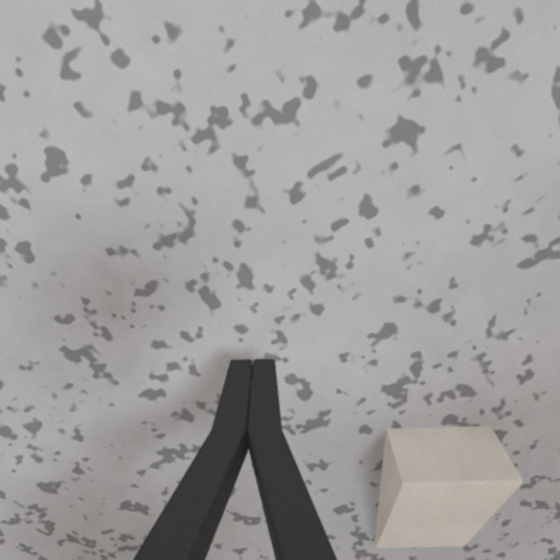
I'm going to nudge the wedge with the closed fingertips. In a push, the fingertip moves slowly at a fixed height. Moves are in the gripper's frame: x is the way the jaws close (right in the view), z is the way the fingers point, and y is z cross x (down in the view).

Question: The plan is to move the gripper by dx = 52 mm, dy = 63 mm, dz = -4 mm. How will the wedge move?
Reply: It slides along with almost no turn.

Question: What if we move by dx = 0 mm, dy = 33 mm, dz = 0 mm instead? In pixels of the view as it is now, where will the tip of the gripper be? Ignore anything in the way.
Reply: (258, 445)
